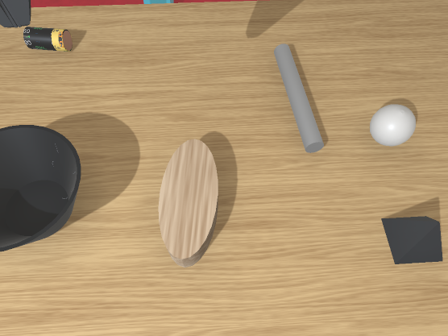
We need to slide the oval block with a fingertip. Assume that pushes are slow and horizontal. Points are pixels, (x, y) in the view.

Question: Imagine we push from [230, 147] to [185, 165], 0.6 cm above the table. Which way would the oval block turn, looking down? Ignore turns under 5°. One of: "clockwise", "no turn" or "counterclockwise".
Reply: counterclockwise
